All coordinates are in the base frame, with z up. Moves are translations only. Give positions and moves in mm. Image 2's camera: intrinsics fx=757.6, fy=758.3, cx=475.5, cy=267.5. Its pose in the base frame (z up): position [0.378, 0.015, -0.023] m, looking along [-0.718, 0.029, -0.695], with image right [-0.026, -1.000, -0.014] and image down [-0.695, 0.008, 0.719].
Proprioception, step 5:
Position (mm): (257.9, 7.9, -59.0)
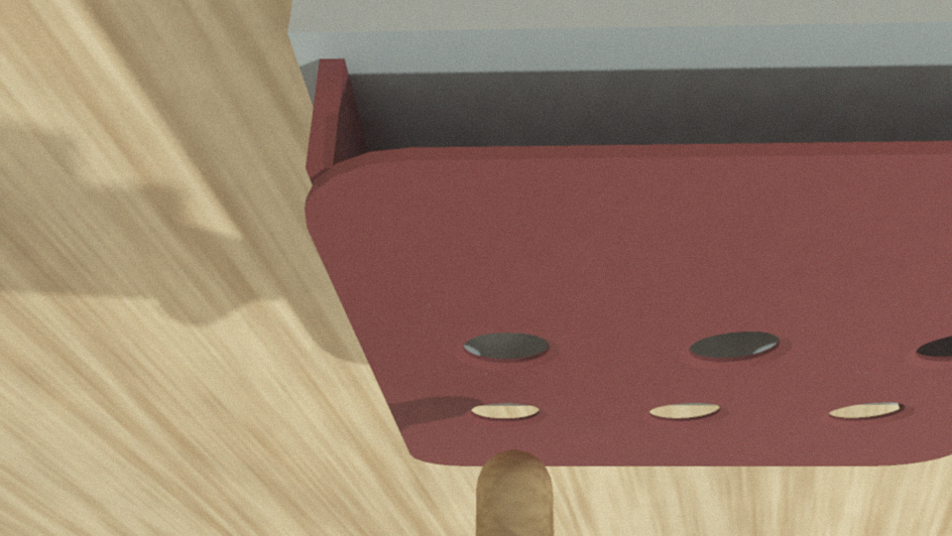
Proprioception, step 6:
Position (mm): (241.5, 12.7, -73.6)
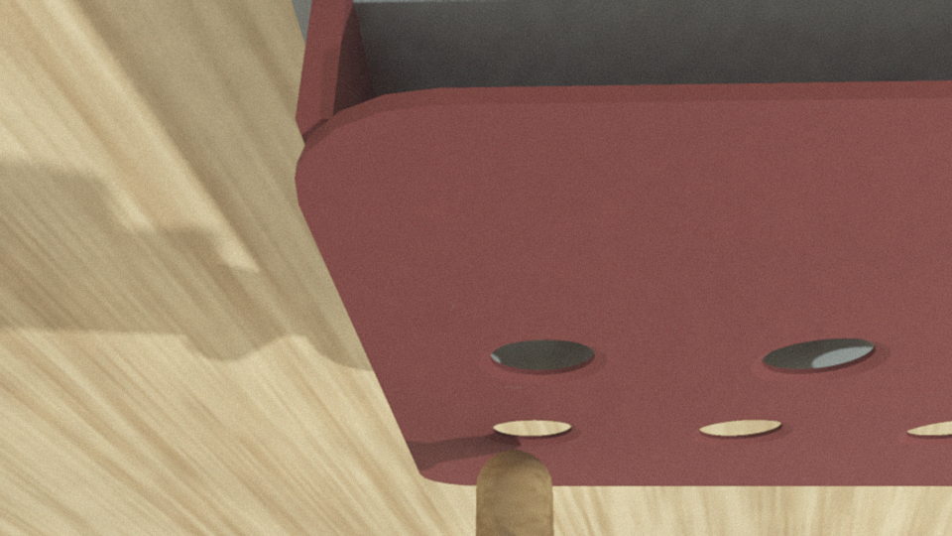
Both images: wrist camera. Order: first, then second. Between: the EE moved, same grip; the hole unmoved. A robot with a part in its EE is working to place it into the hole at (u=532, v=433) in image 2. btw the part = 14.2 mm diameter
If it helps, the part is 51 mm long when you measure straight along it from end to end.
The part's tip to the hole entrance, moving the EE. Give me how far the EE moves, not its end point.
(4.8, -3.3, -0.8)
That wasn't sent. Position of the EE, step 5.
(257.9, 7.9, -59.0)
